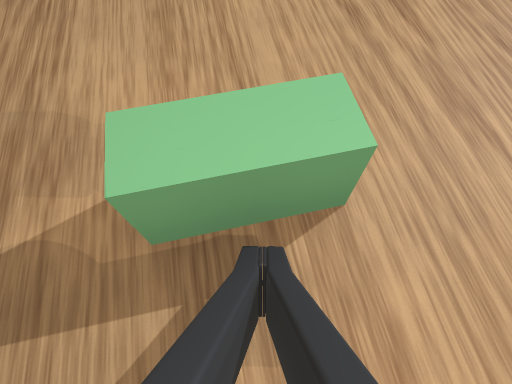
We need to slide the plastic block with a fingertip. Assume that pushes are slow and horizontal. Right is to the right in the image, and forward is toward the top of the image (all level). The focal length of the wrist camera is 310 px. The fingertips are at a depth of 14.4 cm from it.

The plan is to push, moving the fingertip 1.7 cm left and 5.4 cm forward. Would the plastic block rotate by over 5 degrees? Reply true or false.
true

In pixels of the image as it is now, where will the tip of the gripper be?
[230, 170]

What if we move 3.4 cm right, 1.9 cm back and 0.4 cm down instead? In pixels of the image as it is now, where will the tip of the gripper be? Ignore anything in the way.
[339, 313]

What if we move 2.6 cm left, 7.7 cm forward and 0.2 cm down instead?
[216, 139]

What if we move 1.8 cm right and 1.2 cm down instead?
[298, 275]
